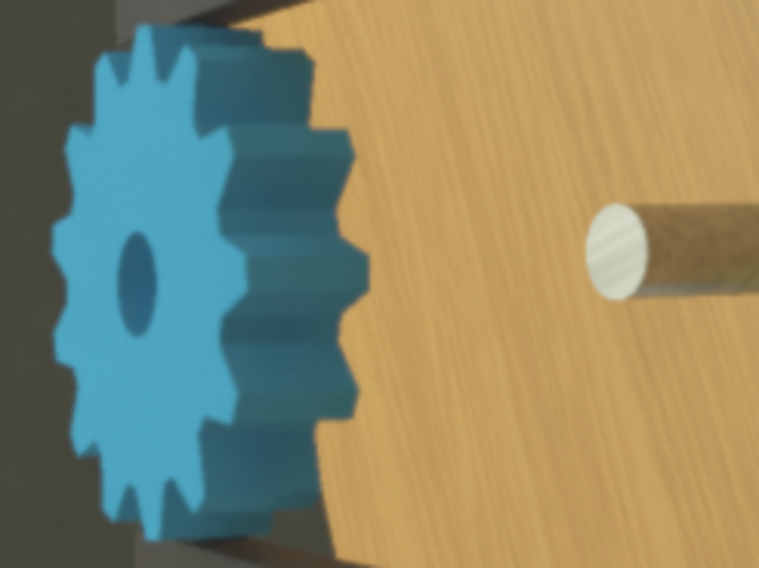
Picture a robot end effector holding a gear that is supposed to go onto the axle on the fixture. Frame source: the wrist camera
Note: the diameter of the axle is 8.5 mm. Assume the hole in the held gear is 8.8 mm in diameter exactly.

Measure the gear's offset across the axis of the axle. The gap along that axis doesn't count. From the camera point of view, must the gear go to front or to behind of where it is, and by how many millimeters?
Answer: To front, 0.9 mm

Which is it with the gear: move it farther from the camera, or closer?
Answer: Move it closer to the camera, 0.9 mm.

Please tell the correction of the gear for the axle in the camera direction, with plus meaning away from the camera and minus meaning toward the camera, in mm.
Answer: -0.9 mm

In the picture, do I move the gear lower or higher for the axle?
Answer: Move it higher in the picture.

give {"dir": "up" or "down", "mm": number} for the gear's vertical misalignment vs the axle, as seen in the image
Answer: {"dir": "down", "mm": 1.9}
